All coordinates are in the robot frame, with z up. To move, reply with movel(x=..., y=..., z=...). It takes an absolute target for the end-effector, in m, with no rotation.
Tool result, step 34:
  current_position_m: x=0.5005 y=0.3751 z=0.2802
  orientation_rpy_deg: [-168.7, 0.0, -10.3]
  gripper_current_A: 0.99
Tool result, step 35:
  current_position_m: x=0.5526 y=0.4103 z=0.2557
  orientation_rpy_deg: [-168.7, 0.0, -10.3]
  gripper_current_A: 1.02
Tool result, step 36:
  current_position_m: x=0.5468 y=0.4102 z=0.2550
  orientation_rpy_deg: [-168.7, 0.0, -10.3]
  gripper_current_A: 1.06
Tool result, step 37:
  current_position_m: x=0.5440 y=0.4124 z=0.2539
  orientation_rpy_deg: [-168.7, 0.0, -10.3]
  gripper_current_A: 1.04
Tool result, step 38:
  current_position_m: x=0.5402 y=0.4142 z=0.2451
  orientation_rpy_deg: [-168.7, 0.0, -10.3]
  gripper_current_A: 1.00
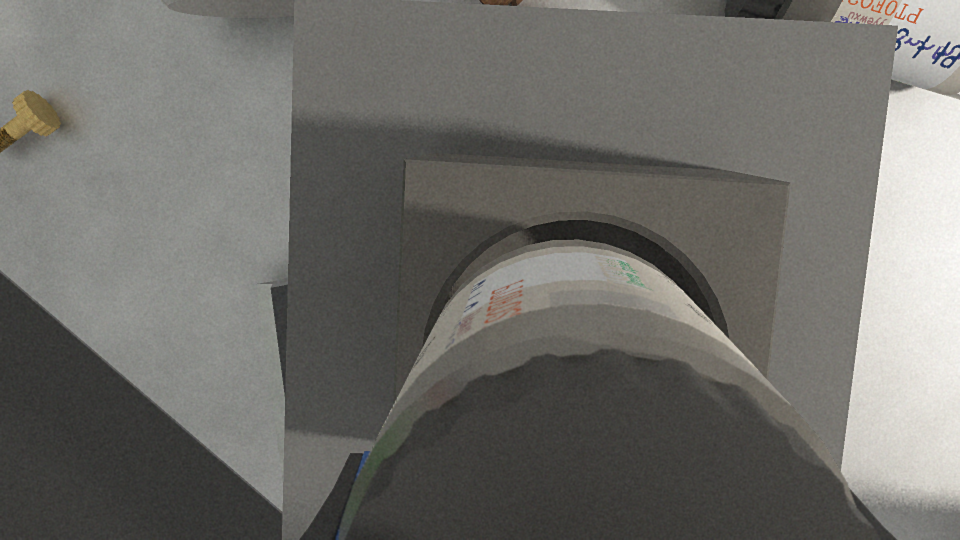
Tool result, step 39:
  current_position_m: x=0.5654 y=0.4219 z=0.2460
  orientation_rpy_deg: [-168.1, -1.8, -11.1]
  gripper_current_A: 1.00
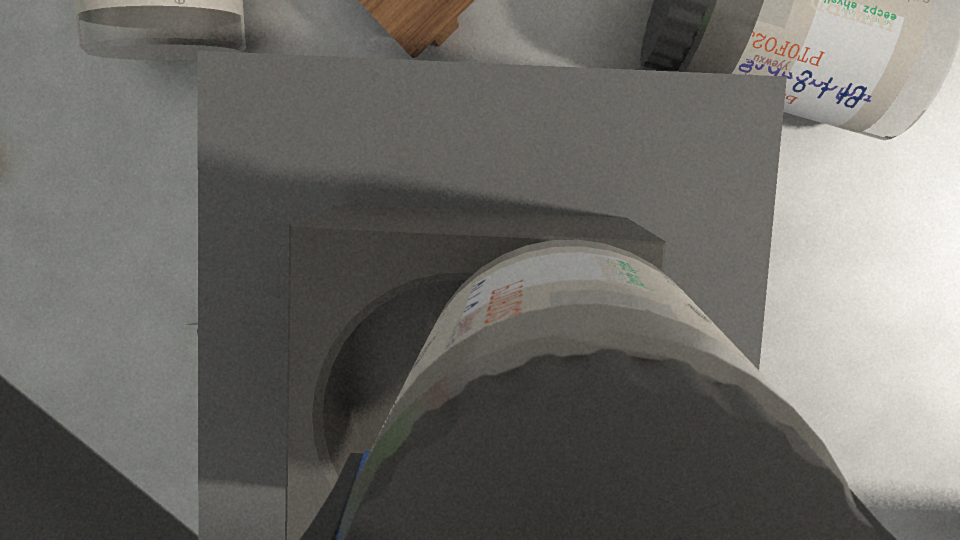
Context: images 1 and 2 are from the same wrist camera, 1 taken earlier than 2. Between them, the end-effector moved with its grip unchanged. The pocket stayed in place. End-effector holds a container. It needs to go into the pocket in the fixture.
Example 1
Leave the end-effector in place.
movel(x=0.5654, y=0.4219, z=0.2460)
